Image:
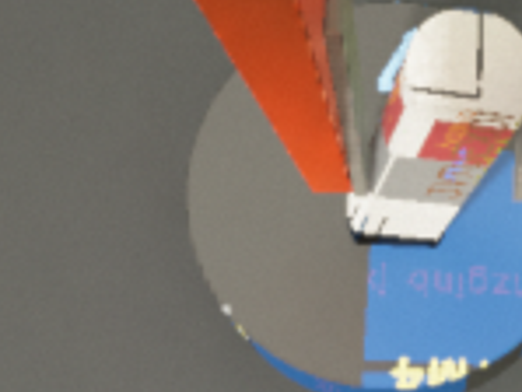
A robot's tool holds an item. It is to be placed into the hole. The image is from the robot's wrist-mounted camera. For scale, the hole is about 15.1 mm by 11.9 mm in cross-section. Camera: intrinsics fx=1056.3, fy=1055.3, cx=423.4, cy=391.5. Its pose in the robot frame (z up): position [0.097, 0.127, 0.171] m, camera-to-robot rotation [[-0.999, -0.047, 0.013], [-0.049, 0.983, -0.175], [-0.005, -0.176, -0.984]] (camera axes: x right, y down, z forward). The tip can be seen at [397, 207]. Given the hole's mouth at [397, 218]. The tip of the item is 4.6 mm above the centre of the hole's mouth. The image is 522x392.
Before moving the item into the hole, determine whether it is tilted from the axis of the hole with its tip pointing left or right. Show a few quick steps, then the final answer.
Tip at [397, 207]
30 mm back along its center line: [443, 125]
If it were straight, that would be at [390, 120]
The difference has a component of 53.4 px right
At about 8.32 px/mm, that's 53.4 / 8.32 = 6.4 mm
Its top leans asin(6.4 / 30) = 12° that way, so its tip points left
So: Left
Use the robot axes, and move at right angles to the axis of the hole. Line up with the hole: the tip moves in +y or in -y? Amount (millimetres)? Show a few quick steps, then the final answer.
Move right ≈ -0.1 mm, along [-0.99, -0.13, 0.00]
Move away from the camera ≈ -0.1 mm, along [0.13, -0.99, 0.00]
y: -0.1 × -0.13 + -0.1 × -0.99 = 0.1 mm
So: 0.1 mm +y
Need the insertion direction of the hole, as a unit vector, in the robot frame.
[0.00, 0.00, -1.00]
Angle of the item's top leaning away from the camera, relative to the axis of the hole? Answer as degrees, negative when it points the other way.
-1
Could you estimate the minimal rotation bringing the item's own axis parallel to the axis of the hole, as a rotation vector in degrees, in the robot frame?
[0, 12, 0]
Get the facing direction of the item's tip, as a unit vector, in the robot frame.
[0.22, 0.00, -0.98]
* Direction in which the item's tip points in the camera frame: [-0.21, 0.16, 0.96]
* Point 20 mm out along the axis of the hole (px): [393, 168]
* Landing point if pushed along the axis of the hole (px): [398, 218]
